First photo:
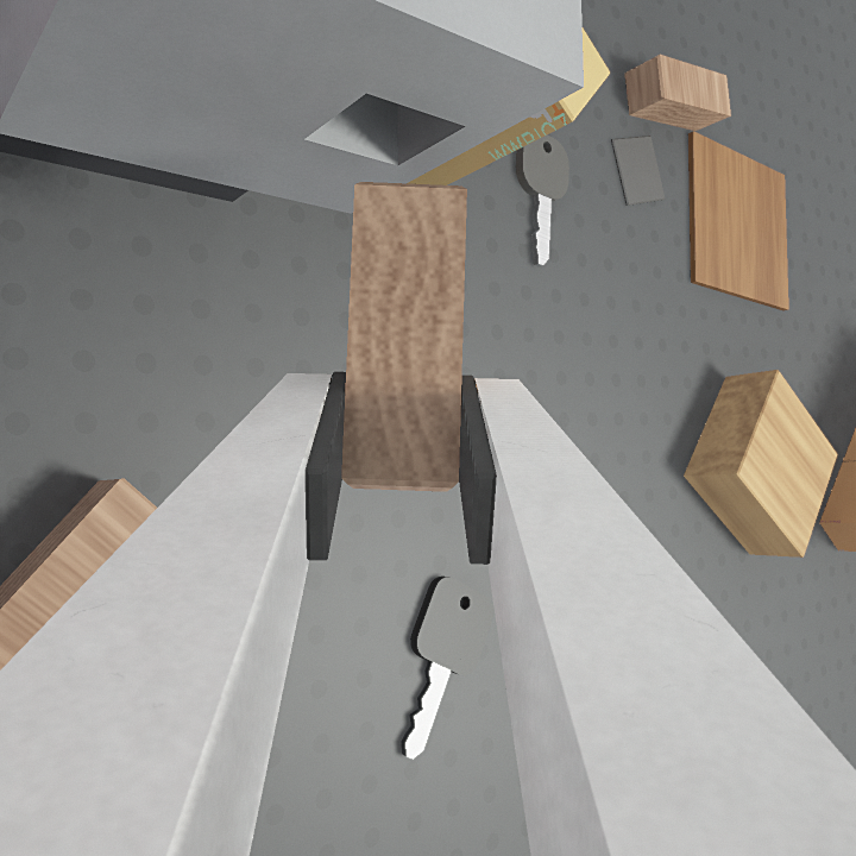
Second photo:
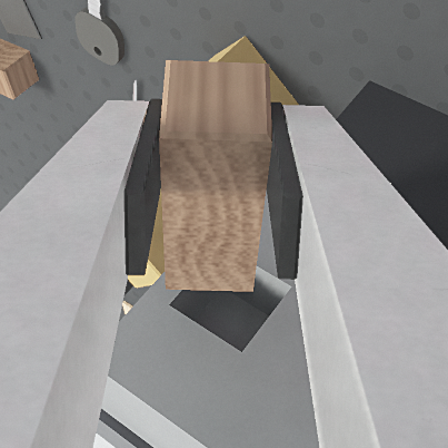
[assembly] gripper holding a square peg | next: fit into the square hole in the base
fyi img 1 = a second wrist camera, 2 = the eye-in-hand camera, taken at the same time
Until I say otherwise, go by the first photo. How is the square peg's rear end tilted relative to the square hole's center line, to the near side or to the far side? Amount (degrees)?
near side, 1.7°

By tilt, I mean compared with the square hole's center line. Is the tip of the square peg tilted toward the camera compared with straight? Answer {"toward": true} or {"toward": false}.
{"toward": false}

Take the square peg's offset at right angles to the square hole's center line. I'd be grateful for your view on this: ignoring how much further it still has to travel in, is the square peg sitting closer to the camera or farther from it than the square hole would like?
farther

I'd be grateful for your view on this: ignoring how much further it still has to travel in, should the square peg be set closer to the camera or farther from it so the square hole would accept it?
closer

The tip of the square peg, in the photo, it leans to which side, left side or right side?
right

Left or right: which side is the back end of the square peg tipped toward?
Left

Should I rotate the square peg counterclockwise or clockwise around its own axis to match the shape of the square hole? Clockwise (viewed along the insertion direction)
clockwise
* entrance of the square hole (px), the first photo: (383, 133)
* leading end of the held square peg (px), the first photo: (410, 203)
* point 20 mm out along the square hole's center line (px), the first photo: (385, 262)
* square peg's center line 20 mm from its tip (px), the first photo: (405, 330)
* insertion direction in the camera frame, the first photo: [-0.01, -1.00, 0.08]
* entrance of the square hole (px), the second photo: (230, 295)
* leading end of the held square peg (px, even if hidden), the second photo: (210, 255)
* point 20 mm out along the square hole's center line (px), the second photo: (230, 236)
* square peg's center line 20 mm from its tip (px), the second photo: (212, 192)
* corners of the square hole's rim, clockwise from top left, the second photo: (221, 245), (291, 286), (241, 352), (168, 305)
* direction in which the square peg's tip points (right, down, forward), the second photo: [-0.04, 0.65, 0.76]
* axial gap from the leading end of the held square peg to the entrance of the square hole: 1.0 cm
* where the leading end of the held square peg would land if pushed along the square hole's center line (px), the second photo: (211, 283)
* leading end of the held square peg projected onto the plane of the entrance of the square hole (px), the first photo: (409, 141)

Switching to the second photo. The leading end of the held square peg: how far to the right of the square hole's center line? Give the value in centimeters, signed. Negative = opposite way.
-0.4

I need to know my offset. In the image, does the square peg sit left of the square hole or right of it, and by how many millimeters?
Left of it, 4 mm
